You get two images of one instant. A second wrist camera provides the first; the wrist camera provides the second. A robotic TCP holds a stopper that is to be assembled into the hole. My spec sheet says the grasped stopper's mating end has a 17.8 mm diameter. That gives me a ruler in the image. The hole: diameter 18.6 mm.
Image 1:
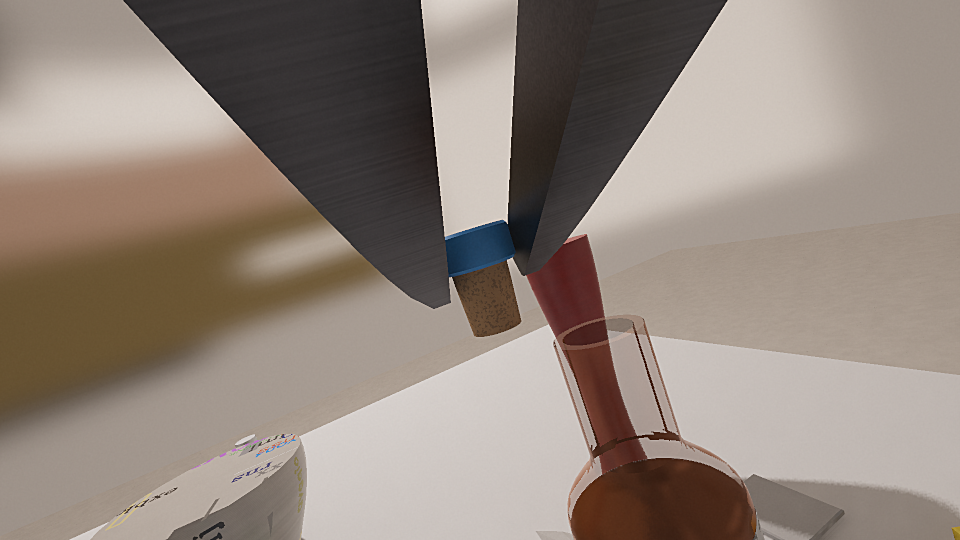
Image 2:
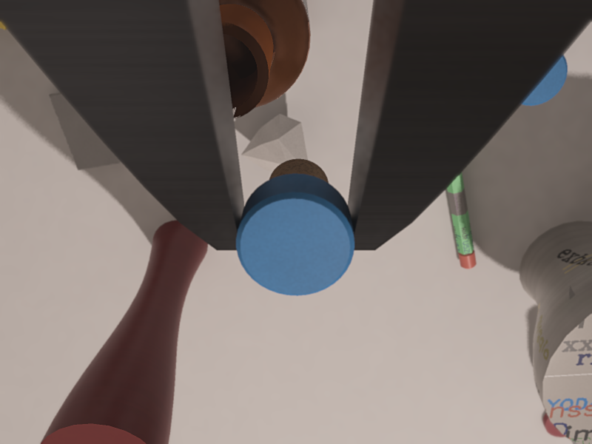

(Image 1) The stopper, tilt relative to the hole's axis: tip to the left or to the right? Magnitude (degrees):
1.7 degrees left
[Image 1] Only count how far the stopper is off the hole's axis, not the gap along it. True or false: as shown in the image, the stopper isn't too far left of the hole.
False
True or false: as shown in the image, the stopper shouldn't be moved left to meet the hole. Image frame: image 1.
True
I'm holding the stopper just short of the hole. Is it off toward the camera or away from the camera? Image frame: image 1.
It's off away from the camera.
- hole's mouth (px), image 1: [597, 331]
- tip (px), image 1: [497, 327]
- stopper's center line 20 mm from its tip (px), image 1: [479, 268]
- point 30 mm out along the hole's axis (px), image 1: [561, 222]
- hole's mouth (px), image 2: [219, 72]
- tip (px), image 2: [298, 187]
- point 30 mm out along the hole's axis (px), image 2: [201, 108]
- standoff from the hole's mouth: 4.2 mm
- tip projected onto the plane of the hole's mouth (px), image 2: [298, 180]
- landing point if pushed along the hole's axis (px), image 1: [501, 340]
